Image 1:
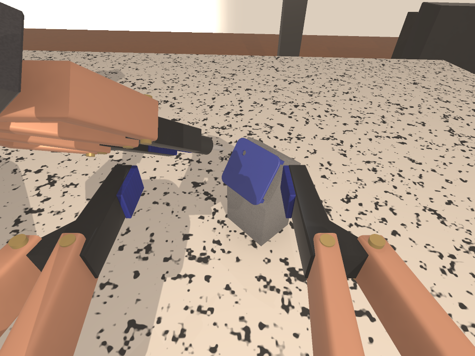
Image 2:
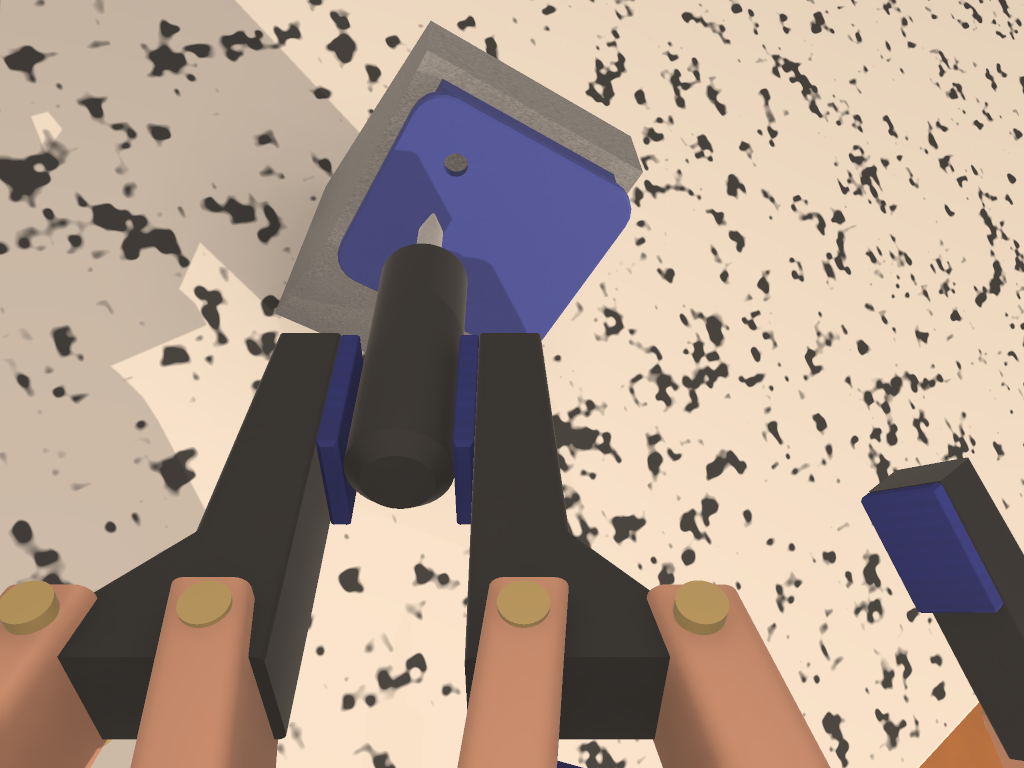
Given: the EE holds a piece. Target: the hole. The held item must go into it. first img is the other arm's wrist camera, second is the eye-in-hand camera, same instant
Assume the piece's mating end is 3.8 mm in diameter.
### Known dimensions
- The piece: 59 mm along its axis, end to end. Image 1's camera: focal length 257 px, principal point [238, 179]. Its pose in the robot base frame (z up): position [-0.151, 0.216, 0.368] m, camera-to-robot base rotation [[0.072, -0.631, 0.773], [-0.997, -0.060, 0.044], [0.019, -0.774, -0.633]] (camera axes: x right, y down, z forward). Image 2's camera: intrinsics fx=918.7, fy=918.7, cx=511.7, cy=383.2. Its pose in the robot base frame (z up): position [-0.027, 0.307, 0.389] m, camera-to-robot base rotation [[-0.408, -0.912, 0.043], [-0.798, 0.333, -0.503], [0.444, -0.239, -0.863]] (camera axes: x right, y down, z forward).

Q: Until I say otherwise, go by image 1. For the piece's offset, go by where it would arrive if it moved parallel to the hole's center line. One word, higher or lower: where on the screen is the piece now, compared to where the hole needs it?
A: lower
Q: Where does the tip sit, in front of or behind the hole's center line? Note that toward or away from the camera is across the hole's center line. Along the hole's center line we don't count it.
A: behind
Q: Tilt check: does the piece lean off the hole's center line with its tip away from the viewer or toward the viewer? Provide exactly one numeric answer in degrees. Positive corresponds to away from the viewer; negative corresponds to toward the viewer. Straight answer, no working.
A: -1
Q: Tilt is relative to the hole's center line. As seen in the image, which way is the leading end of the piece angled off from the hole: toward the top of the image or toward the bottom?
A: top
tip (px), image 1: [225, 149]
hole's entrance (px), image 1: [243, 152]
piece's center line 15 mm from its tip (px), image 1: [210, 146]
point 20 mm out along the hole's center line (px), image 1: [227, 148]
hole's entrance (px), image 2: [455, 165]
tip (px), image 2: [433, 214]
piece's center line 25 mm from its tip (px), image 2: [421, 305]
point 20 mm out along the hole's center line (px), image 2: [454, 219]
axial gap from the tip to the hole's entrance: 18 mm
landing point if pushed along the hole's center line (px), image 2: [436, 166]
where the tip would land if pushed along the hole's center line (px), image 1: [240, 153]
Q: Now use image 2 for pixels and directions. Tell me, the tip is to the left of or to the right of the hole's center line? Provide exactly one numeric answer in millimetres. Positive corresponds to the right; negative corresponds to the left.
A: -3
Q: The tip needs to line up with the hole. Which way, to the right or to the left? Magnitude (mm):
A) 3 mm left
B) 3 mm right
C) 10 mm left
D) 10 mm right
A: B
